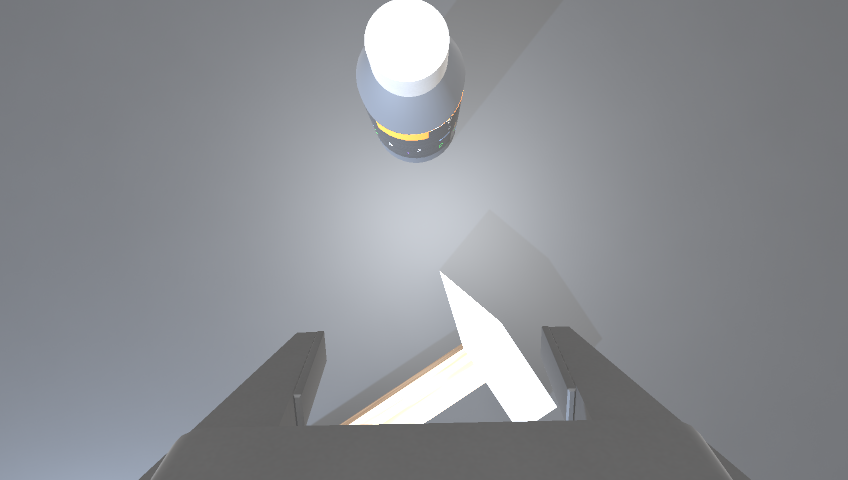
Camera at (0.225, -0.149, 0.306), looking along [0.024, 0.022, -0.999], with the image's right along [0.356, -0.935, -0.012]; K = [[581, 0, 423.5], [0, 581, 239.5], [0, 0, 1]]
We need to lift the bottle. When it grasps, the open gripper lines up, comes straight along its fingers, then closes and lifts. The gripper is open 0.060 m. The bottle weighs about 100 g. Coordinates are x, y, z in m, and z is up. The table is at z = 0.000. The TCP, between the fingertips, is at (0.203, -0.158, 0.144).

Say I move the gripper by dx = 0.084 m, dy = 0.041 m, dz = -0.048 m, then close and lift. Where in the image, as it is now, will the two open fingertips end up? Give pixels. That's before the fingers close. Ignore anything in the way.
(328, 72) and (491, 68)

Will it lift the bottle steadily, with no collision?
Yes.
